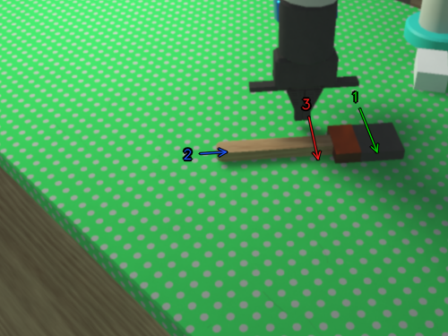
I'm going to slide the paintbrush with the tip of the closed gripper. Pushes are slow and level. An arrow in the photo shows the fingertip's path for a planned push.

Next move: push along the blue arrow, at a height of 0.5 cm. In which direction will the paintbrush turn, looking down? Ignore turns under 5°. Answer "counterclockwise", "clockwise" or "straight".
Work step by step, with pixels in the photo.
The push goes from [200, 153] to [226, 151].
In the photo, it goes mostly right.
The center of mass is at [327, 144].
The push's line passes through the center of mass.
Pushing right, through the center of mass, slides it with almost no turn.
Answer: straight
